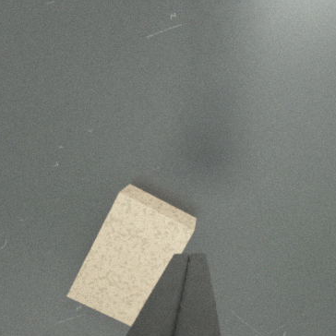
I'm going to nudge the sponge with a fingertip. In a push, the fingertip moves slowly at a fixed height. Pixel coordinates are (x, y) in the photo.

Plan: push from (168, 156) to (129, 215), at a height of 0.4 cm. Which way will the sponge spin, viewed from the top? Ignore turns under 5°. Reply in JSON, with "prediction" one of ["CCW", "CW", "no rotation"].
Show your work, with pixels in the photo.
In the photo, it goes mostly down.
The center of mass is at (134, 255). Projected to the push's height, it's at (137, 250).
The push's line passes left of the center of mass.
Pushing down, left of the center of mass, turns it counterclockwise.
Answer: {"prediction": "CCW"}
